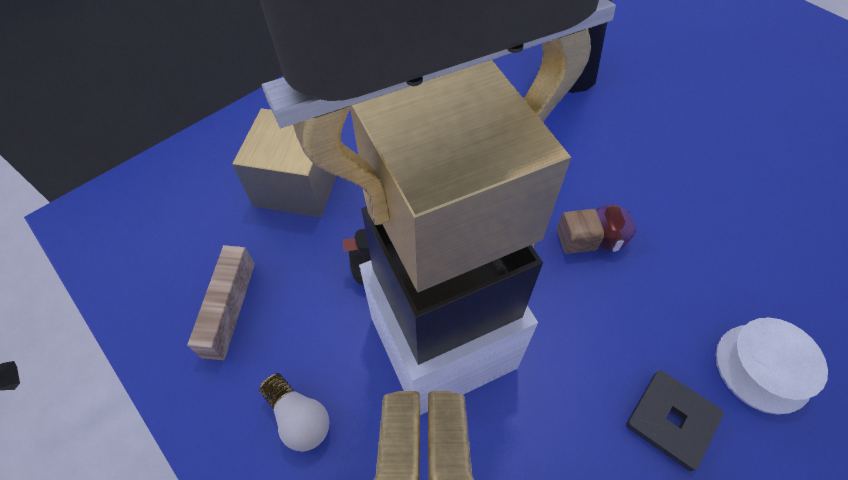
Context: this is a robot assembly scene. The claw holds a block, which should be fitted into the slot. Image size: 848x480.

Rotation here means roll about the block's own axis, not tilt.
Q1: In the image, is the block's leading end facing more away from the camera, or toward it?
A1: away
